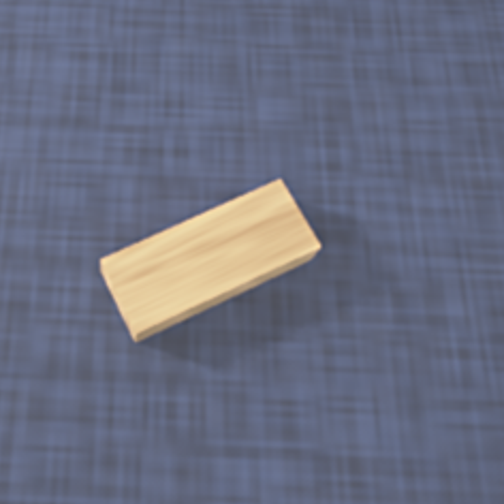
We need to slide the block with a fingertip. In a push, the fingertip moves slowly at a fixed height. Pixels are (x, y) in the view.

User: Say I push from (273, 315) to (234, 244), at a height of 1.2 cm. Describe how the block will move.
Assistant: It slides, and turns counterclockwise by about 30° (seen from above).
